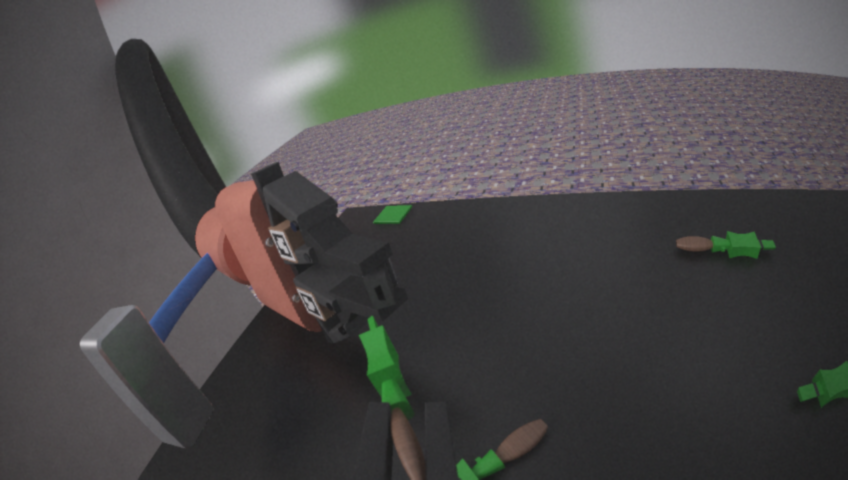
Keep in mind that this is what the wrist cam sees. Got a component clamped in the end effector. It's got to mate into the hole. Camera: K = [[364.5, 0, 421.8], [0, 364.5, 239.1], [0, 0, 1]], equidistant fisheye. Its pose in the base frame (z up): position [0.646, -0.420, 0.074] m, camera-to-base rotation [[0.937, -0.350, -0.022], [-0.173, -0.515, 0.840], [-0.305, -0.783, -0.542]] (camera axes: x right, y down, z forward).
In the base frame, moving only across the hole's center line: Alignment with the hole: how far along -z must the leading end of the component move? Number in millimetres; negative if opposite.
-7.9
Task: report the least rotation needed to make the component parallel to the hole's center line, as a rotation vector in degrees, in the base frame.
[-2, -1, -8]
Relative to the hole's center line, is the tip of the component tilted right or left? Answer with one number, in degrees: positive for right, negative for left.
-8
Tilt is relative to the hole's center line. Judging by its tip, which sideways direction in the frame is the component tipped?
Left
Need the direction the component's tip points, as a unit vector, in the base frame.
[-0.13, 0.99, -0.11]
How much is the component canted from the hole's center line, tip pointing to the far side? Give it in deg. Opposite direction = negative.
+1
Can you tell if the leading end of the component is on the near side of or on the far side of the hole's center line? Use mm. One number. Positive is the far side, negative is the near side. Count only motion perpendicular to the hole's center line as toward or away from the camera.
+9.7
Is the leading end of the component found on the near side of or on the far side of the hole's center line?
Far side
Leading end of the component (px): [373, 323]
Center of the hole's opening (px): [379, 293]
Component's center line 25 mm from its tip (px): [385, 367]
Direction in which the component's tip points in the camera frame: [-0.26, -0.37, 0.89]
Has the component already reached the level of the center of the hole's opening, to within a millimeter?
No
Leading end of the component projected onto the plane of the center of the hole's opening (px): [373, 315]
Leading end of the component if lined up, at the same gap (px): [380, 301]
